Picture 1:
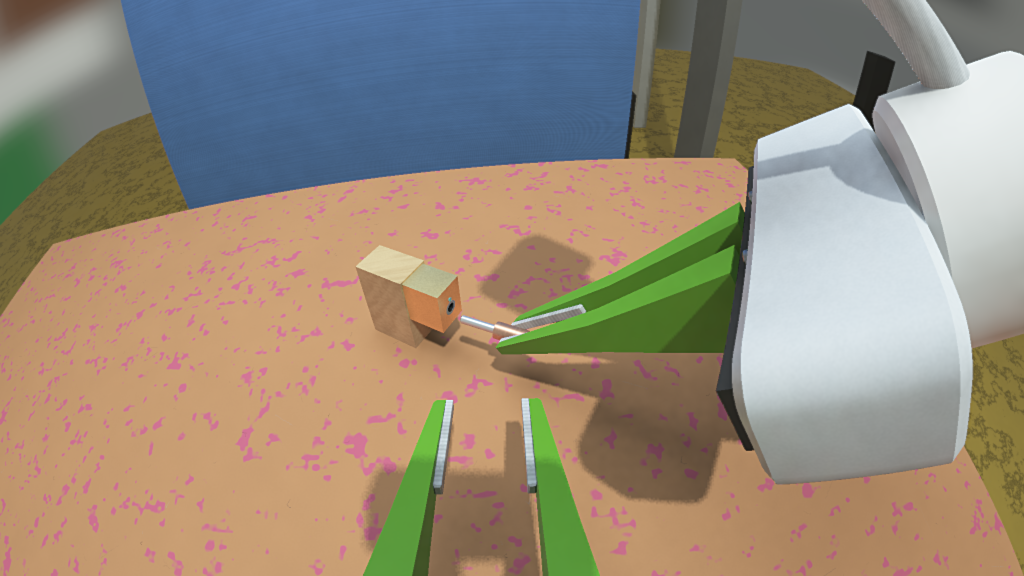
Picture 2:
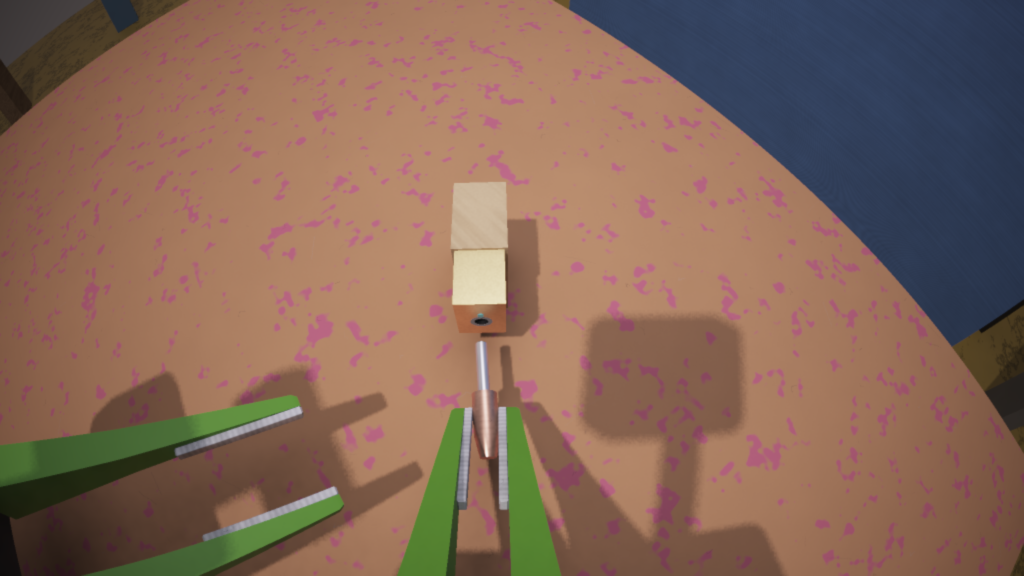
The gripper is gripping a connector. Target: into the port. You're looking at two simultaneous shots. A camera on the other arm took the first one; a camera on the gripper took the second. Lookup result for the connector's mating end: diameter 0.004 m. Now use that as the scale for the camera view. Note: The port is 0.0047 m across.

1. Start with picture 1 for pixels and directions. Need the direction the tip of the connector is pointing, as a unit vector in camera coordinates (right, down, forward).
[-0.91, -0.25, 0.33]
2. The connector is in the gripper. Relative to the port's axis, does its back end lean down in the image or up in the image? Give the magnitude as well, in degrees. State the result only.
up, 3°
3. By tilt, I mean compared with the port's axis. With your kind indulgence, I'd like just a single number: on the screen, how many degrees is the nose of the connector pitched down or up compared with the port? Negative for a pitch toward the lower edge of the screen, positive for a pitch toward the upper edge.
-3°
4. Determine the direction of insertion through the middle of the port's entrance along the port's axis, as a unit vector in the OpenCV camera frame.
[-0.89, -0.30, 0.35]
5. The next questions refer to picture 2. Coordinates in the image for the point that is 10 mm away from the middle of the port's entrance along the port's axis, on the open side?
(481, 349)
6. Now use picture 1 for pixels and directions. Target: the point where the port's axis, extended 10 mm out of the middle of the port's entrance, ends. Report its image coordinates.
(469, 314)
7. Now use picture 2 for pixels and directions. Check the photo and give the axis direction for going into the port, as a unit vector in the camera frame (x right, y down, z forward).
[-0.03, -0.88, 0.47]
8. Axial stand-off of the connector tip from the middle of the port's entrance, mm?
5.6 mm
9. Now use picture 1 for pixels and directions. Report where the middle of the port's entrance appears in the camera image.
(450, 307)
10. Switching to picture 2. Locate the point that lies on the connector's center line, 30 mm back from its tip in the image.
(486, 429)
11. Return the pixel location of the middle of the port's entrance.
(481, 321)
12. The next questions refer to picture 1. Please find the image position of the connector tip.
(461, 318)
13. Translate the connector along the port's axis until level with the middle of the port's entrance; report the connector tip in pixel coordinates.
(451, 314)
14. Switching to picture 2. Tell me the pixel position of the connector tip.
(481, 342)
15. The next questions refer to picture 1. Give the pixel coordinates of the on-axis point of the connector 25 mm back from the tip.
(510, 334)
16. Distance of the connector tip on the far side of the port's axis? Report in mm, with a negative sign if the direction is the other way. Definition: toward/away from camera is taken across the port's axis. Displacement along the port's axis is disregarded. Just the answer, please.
3.5
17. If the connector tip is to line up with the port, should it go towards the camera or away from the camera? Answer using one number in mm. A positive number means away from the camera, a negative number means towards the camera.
-3.5
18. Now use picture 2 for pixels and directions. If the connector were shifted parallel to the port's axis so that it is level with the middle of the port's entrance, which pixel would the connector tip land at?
(481, 327)
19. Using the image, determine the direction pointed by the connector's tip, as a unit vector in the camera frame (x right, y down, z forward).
[-0.08, -0.86, 0.50]
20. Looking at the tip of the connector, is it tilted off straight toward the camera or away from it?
Away
